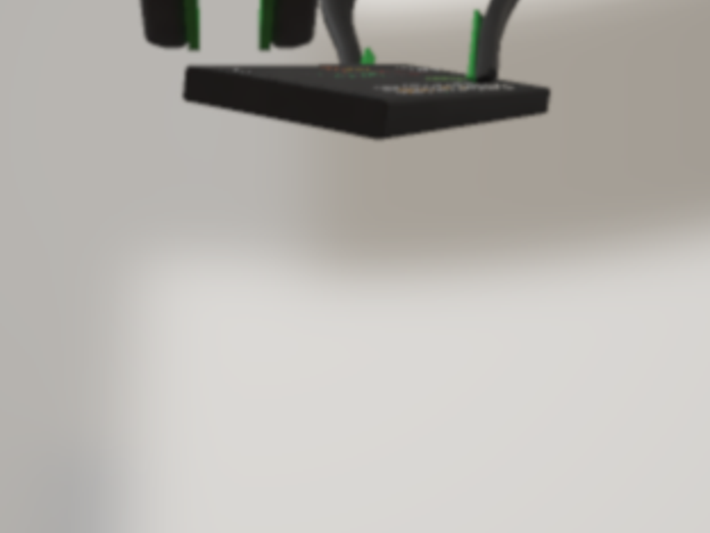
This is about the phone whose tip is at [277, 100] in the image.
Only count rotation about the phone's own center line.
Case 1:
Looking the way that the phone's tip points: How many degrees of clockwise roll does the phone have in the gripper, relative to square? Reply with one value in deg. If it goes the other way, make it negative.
-26
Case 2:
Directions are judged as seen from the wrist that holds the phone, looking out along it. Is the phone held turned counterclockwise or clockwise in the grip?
Counterclockwise
